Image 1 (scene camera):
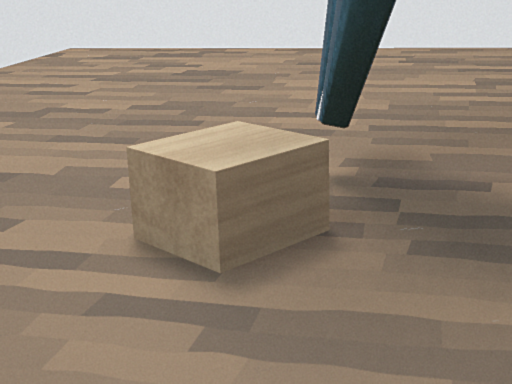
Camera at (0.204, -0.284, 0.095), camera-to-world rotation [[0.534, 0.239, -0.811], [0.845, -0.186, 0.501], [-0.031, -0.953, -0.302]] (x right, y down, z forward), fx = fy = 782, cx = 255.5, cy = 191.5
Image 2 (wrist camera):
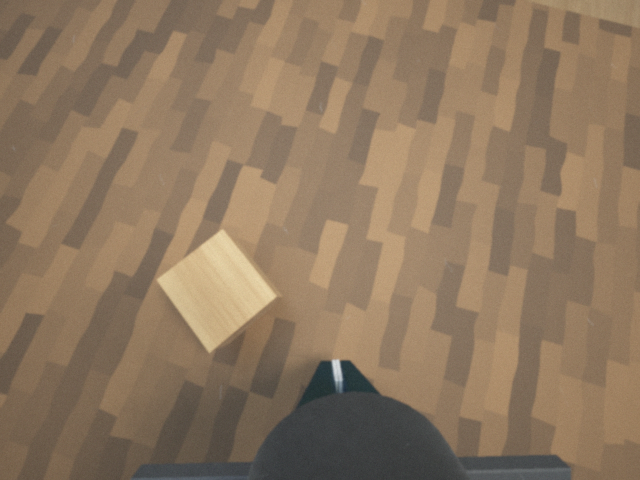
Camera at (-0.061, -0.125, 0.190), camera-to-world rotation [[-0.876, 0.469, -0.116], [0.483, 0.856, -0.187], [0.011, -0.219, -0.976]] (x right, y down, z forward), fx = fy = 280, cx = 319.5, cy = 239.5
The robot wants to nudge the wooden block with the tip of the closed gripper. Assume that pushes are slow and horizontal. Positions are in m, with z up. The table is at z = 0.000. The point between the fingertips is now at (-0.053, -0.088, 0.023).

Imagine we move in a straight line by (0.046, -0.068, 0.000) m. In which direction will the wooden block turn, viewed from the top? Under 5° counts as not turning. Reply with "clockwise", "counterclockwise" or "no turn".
clockwise
